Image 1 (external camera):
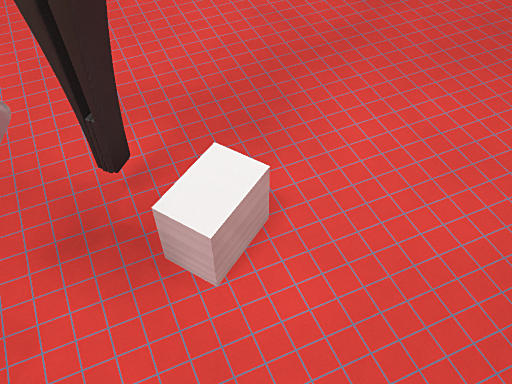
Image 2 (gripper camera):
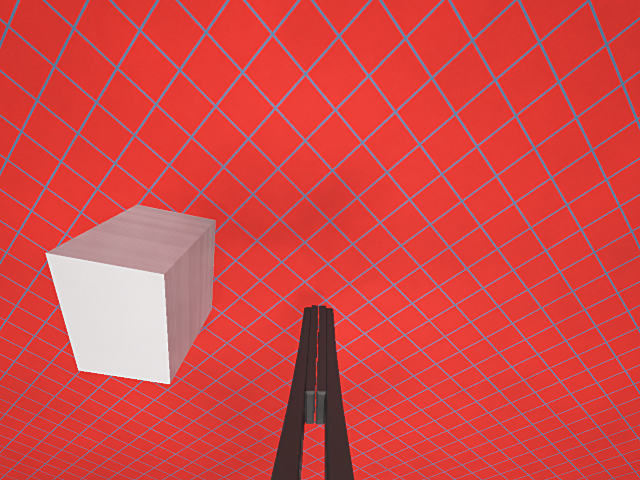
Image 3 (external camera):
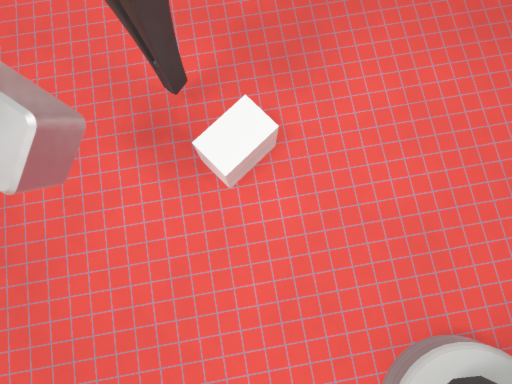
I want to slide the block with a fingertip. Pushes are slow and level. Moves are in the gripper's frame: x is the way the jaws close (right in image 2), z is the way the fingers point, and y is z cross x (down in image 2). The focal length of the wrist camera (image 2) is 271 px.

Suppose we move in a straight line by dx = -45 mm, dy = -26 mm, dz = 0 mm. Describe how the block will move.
It slides, and turns counterclockwise by about 25° (seen from above).

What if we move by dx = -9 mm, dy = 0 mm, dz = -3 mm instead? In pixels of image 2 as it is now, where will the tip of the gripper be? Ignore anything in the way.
(292, 323)

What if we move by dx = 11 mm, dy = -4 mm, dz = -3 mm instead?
(351, 318)

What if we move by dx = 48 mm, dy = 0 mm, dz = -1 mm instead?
(458, 325)
